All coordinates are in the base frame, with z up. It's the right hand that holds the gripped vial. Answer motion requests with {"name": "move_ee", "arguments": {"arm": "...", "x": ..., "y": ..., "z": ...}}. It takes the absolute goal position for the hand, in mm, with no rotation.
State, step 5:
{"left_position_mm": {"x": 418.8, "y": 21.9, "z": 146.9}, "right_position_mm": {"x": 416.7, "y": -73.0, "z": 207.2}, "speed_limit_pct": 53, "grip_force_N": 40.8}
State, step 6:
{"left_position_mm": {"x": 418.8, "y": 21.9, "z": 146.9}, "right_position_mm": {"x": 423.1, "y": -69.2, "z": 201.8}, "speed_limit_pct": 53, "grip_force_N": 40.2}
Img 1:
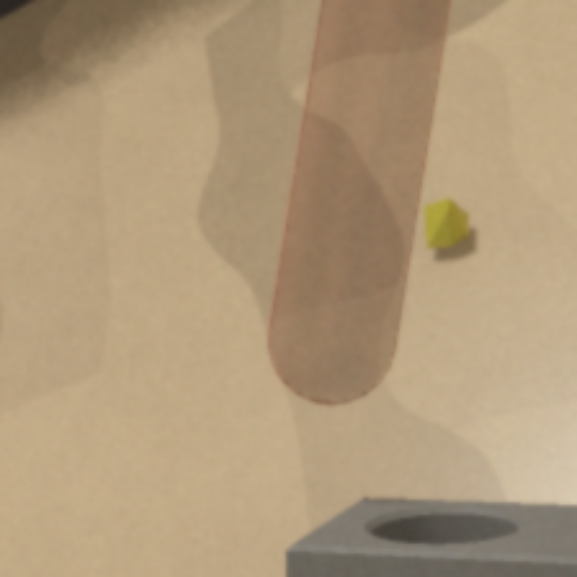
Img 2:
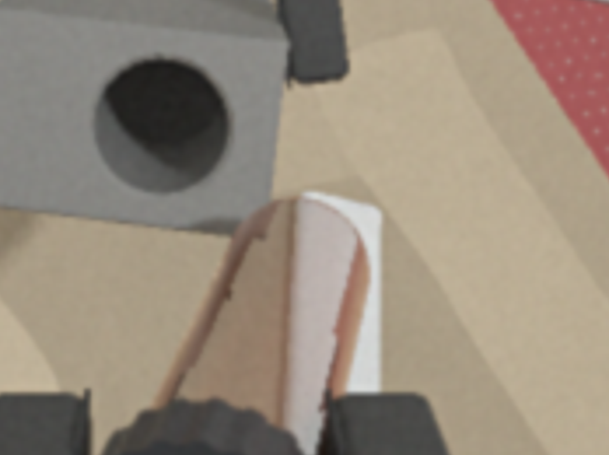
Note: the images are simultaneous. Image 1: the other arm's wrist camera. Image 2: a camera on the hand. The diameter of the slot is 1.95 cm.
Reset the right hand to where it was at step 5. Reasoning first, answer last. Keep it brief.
Now at {"x": 423.1, "y": -69.2, "z": 201.8}
Move by {"x": -6.4, "y": -3.8, "z": 5.4}
x: 423.1 - 6.4 = 416.7
y: -69.2 - 3.8 = -73.0
z: 201.8 + 5.4 = 207.2
Answer: {"name": "move_ee", "arguments": {"arm": "right", "x": 416.7, "y": -73.0, "z": 207.2}}

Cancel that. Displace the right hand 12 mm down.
{"name": "move_ee", "arguments": {"arm": "right", "x": 423.1, "y": -69.2, "z": 189.8}}
